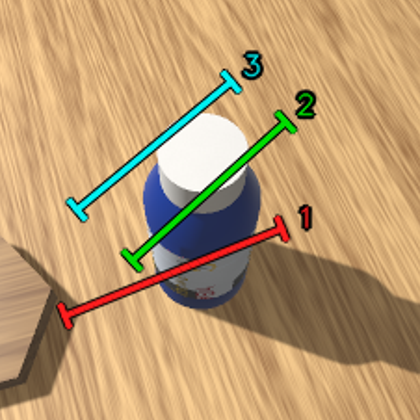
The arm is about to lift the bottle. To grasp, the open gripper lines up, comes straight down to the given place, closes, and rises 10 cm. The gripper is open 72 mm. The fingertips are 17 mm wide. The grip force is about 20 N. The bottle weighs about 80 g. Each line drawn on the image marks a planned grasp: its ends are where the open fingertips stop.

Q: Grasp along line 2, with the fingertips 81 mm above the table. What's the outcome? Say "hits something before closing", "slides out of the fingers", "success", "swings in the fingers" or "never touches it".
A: success
